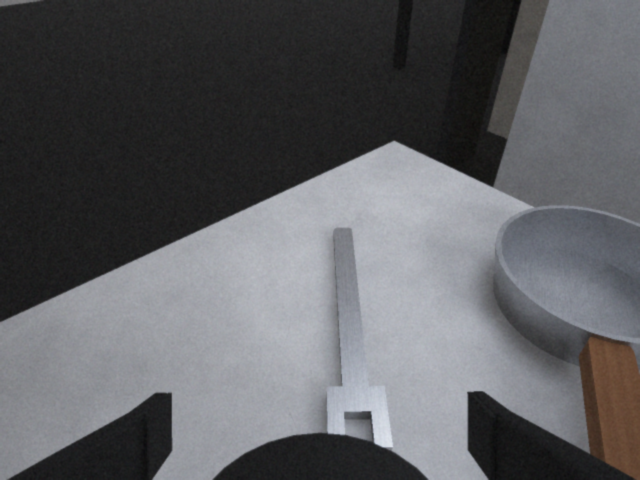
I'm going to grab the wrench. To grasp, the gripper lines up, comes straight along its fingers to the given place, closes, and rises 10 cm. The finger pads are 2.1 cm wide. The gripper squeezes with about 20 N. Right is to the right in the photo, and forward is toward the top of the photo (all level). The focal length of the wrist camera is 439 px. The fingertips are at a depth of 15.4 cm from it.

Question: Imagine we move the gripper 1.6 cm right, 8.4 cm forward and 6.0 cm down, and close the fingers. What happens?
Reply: The fingers miss it, and close on air.

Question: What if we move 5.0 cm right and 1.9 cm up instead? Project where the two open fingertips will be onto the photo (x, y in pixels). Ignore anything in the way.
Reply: (314, 392) and (633, 391)

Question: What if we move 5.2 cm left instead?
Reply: (23, 421) and (317, 420)

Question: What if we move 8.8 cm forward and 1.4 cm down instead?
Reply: (221, 272) and (418, 271)

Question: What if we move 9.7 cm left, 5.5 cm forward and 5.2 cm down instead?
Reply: (35, 370) and (233, 369)
